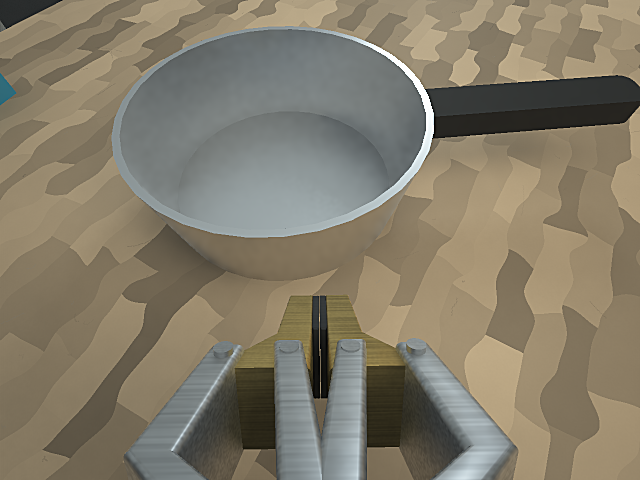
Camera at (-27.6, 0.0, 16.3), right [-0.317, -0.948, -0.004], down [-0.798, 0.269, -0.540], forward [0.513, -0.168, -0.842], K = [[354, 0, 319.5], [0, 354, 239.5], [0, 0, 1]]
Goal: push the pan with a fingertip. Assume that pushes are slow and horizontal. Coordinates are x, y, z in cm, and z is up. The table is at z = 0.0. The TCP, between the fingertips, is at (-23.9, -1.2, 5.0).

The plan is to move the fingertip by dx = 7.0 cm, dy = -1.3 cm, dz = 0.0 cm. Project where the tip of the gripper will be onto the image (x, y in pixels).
(297, 169)

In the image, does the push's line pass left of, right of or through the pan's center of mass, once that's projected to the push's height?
Through it

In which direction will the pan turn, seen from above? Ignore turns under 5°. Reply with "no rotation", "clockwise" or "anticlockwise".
no rotation
